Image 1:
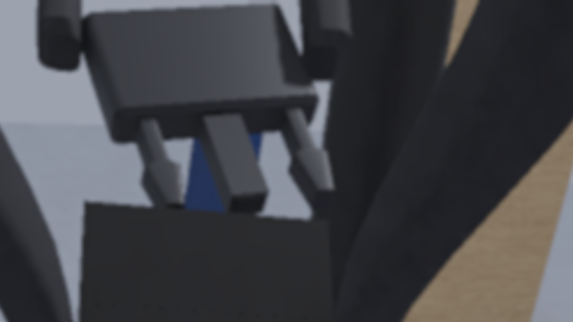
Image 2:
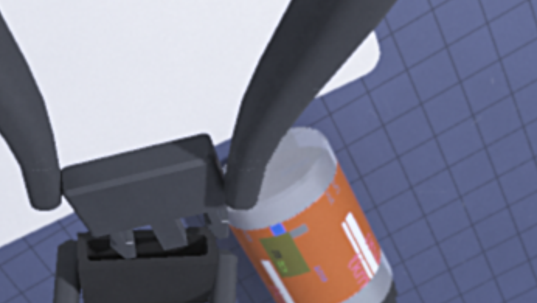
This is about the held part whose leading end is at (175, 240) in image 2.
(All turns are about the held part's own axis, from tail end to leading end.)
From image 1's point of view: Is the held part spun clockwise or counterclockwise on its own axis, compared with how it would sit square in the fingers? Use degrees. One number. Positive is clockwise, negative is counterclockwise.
6
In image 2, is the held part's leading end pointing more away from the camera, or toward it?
away
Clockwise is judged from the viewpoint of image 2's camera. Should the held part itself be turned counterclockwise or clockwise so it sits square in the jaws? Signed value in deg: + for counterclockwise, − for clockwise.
-6
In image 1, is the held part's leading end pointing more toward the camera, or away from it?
toward
